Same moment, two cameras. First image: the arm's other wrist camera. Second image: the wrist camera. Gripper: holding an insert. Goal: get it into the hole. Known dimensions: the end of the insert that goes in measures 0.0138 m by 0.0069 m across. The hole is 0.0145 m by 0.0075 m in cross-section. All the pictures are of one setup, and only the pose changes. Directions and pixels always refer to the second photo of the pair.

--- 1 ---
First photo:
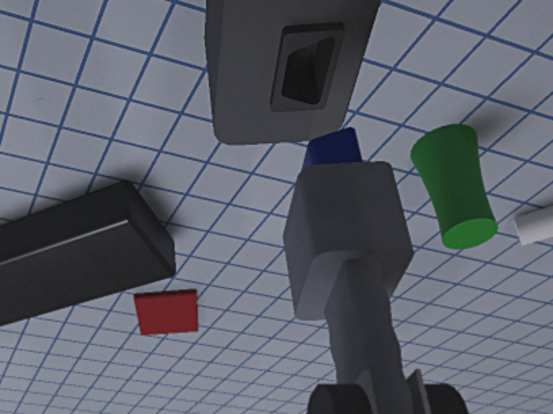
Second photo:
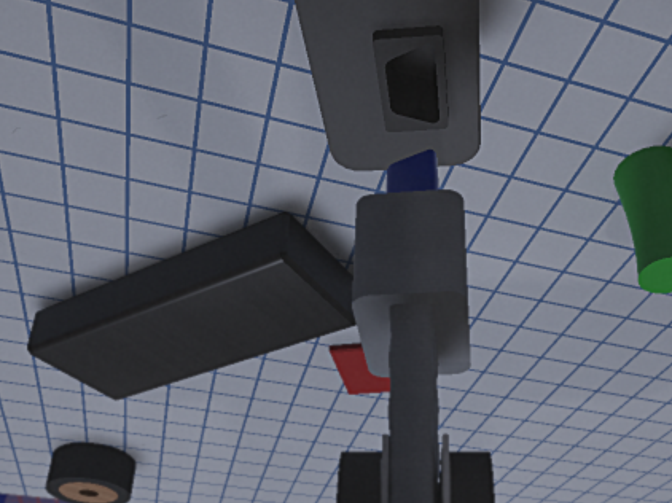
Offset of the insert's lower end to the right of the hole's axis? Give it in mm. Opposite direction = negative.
0.3
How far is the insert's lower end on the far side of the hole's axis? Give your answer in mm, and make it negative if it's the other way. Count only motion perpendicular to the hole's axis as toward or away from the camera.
-0.2
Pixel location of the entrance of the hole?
(412, 86)
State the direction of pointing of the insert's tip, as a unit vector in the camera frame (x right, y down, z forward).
[0.00, -0.89, 0.45]

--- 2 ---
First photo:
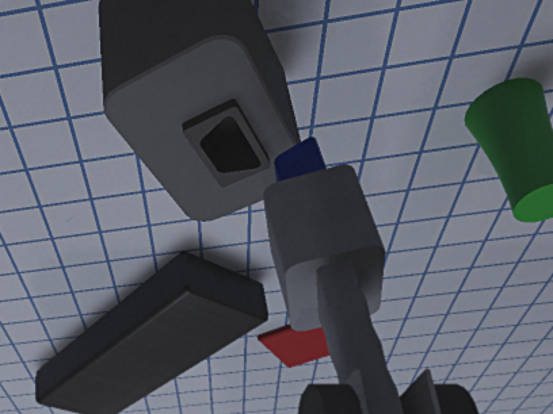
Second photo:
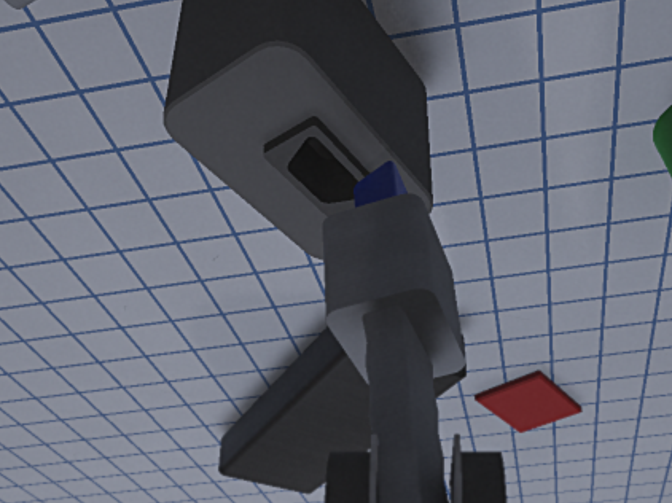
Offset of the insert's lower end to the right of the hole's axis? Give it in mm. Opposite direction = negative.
9.0
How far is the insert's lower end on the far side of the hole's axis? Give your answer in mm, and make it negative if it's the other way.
-5.2
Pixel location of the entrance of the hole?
(324, 176)
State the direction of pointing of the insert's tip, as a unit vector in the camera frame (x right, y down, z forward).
[-0.09, -0.86, 0.50]

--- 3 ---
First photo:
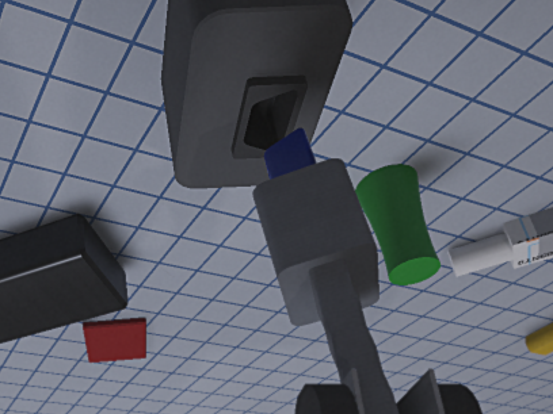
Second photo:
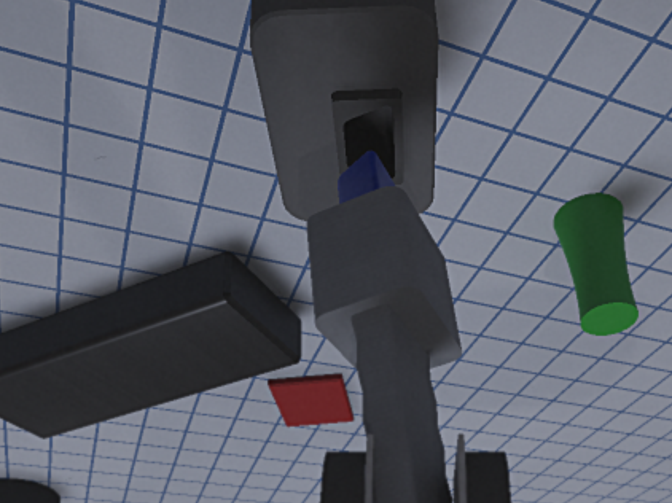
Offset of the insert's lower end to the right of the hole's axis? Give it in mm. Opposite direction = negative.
-0.1
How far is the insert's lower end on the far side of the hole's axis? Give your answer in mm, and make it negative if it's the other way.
-4.3
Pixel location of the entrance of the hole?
(369, 145)
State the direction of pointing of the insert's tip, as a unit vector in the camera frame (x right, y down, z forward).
[-0.13, -0.88, 0.46]

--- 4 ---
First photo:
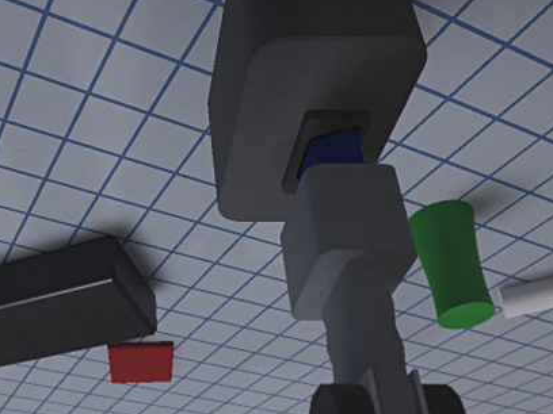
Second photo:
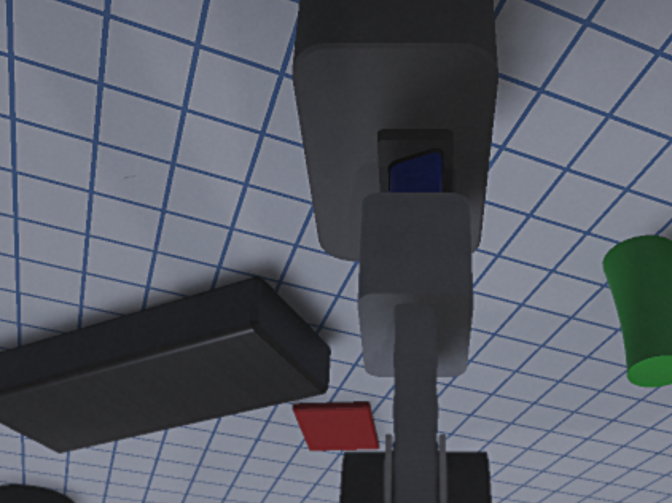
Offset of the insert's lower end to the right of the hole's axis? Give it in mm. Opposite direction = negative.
0.0
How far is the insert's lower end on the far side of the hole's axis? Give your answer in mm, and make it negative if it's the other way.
0.0
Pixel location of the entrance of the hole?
(415, 187)
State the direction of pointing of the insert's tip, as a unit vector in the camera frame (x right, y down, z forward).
[0.00, -0.89, 0.46]

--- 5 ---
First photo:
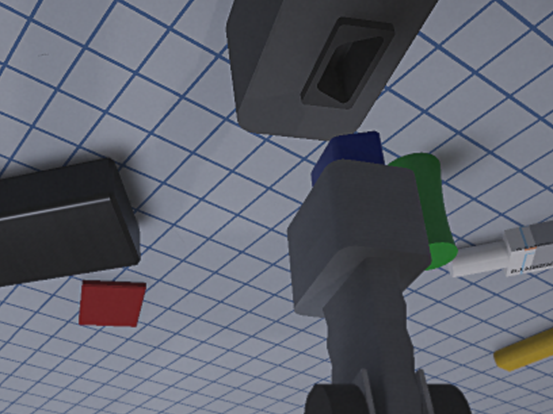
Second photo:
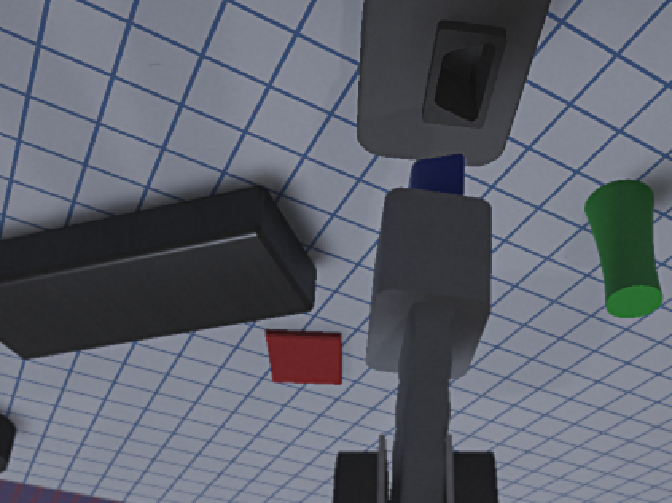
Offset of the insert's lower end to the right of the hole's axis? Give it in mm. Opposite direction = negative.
-4.7
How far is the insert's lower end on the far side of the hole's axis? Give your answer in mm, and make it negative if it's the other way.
-0.9
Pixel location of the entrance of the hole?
(462, 82)
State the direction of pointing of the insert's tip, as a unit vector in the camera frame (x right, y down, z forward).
[0.05, -0.89, 0.45]
